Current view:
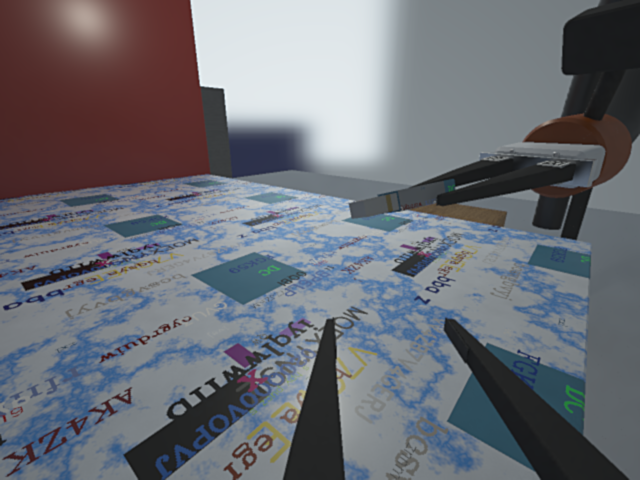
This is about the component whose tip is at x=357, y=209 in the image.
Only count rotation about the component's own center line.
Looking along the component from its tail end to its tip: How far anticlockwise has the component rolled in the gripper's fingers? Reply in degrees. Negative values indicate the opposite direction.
-18.2
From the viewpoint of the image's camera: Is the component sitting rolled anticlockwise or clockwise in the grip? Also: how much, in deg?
anticlockwise, 18.2°
